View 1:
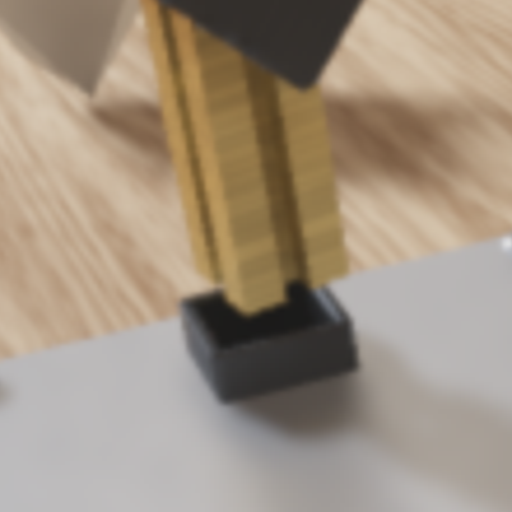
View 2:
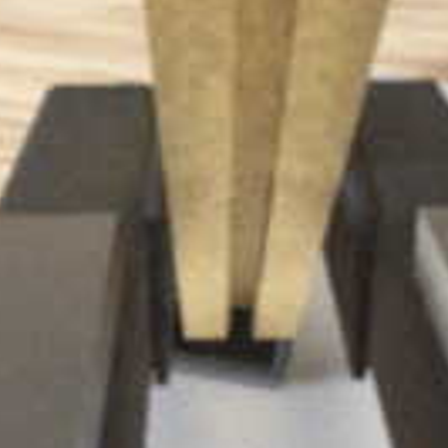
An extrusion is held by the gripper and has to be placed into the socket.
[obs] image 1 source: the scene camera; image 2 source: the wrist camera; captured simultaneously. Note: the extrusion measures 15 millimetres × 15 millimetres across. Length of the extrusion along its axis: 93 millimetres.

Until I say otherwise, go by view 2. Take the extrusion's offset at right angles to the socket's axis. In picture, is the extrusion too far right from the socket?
Yes
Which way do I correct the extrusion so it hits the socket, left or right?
left
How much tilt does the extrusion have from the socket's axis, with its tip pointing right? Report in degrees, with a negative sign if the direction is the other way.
-1
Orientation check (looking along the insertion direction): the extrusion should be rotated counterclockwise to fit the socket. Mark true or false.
False
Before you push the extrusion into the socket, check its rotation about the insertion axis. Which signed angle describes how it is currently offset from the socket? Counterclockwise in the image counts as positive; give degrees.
+11°
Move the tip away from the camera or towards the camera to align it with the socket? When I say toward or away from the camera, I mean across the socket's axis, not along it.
Towards
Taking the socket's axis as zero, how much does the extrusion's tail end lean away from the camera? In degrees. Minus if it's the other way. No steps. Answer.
-1
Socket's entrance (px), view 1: [263, 309]
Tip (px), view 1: [272, 273]
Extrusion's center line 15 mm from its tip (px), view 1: [252, 163]
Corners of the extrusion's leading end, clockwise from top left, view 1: [195, 271], [297, 234], [350, 275], [246, 313]
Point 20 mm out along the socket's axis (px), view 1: [238, 163]
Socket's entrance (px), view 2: [230, 306]
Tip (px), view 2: [240, 285]
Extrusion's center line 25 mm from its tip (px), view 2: [244, 226]
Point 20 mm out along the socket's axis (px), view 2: [229, 261]
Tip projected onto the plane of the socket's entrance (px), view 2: [240, 296]
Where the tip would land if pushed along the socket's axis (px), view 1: [278, 309]
